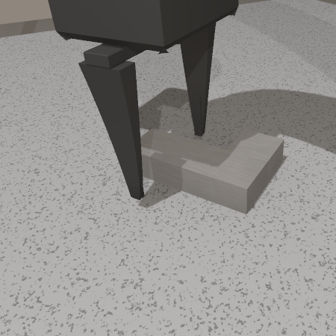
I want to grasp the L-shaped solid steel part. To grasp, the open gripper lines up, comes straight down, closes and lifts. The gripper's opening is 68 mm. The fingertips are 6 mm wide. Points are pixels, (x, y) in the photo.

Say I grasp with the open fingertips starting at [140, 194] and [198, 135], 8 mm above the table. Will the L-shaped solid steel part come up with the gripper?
Yes
